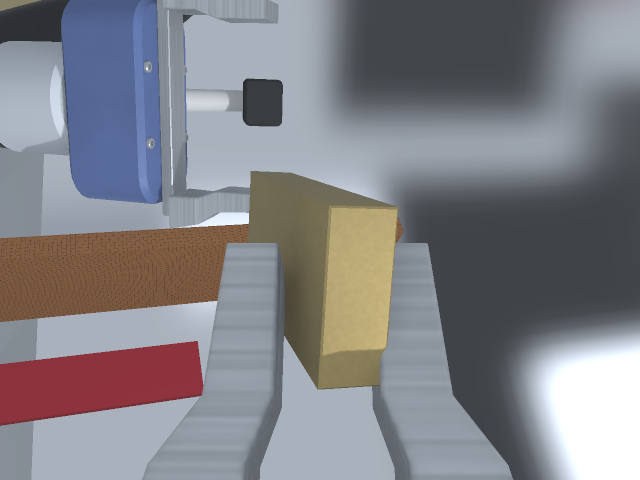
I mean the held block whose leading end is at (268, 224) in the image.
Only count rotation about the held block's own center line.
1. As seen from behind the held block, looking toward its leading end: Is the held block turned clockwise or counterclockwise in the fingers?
clockwise
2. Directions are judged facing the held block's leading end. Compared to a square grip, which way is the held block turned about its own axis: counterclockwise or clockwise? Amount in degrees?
counterclockwise, 3.6°
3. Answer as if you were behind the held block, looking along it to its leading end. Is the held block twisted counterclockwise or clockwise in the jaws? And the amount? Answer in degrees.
clockwise, 3.6°
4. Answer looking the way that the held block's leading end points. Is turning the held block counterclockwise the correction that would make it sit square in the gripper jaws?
yes
